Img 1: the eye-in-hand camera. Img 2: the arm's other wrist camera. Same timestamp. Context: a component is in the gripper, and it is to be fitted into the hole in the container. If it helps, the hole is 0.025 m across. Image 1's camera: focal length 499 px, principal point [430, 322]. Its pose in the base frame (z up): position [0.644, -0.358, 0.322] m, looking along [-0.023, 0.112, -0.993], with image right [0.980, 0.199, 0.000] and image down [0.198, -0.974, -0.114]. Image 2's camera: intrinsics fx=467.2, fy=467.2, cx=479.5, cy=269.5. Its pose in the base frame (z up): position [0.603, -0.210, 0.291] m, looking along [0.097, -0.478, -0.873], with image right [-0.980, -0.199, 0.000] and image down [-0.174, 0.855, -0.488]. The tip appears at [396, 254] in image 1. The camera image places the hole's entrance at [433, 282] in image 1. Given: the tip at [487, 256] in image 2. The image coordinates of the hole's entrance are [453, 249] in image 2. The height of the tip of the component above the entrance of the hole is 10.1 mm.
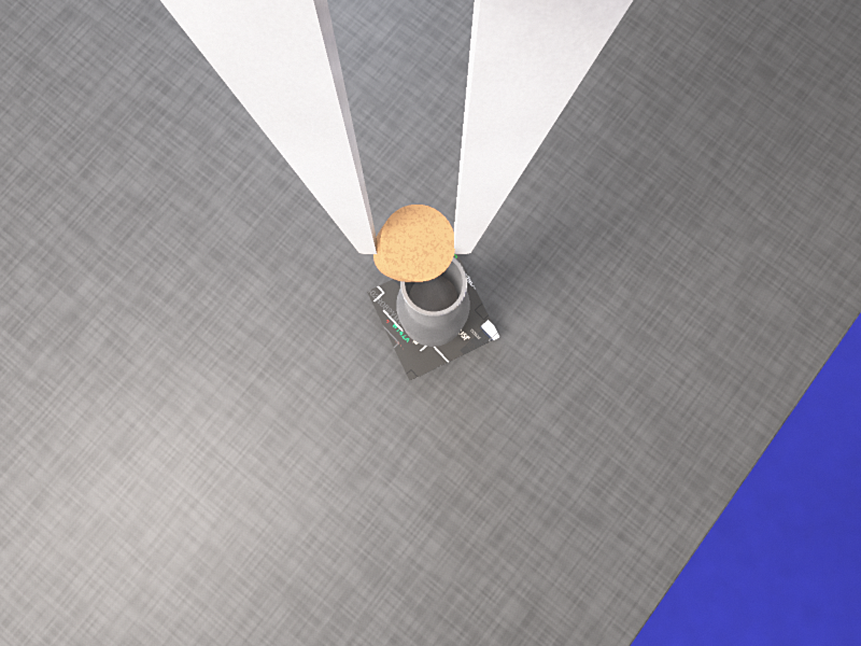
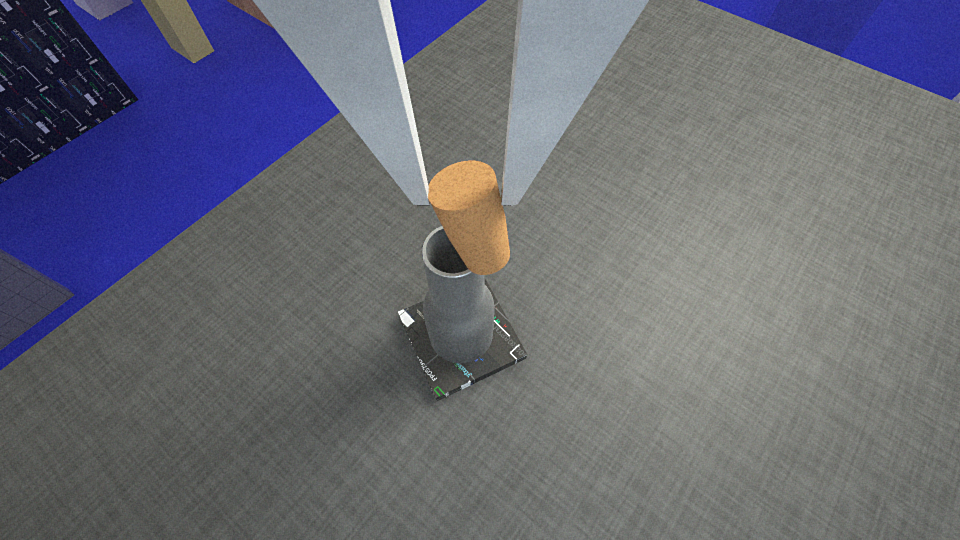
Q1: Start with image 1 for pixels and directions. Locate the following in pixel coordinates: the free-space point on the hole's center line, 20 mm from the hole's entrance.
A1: [434, 273]

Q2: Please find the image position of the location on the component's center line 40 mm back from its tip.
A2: [417, 243]

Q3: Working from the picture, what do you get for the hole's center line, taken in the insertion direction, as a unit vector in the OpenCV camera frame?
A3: [0.00, 0.11, 0.99]

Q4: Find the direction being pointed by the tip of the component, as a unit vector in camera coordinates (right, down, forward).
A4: [-0.24, -0.04, 0.97]

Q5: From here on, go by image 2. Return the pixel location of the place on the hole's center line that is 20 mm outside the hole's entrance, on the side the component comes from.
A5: [450, 224]

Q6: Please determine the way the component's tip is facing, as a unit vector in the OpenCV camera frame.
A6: [0.24, 0.60, 0.76]

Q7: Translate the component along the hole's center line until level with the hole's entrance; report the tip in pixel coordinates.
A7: [487, 268]

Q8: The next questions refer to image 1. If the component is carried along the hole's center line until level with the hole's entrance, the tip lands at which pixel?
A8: [398, 260]

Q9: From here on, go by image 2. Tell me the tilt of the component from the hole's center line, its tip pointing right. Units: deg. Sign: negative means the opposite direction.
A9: 14

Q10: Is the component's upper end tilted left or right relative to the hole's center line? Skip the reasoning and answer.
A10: left

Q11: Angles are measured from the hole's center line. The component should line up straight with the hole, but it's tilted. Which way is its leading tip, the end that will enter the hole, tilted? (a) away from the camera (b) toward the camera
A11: b

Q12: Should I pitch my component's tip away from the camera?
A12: Yes.

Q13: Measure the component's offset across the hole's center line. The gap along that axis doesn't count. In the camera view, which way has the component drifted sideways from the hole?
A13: To the right

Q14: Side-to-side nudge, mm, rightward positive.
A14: -14.9 mm

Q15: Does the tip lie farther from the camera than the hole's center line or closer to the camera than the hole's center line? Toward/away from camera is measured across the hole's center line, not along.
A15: closer

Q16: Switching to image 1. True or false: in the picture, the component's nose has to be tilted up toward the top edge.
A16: False

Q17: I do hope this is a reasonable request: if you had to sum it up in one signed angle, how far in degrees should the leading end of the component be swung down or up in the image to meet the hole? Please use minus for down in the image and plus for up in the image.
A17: -9°
